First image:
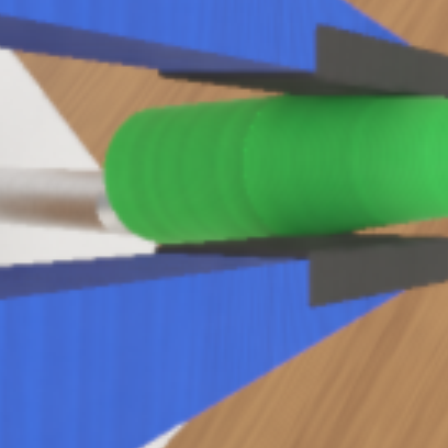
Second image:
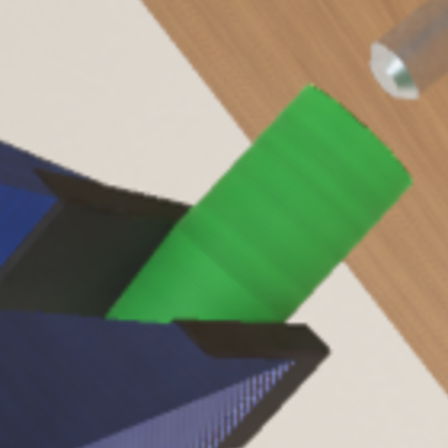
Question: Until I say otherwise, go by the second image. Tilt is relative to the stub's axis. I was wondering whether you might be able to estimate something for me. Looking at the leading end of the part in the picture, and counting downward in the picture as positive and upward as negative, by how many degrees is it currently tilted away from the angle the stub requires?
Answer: -7.4°

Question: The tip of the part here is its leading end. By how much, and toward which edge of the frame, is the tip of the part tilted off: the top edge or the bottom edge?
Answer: 7.4° toward the top edge

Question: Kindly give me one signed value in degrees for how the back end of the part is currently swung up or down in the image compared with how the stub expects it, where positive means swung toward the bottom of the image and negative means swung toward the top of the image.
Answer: +7.4°

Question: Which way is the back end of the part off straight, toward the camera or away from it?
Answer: Away from the camera, by 7.9°.

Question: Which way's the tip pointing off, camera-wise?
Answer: Toward the camera.

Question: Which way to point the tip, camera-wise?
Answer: Away from the camera.

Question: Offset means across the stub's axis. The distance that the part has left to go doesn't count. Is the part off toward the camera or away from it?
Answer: toward

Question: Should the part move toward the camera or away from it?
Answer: away

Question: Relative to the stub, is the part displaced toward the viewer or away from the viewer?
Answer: Toward the viewer

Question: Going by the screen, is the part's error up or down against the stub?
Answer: The error is down on the screen.
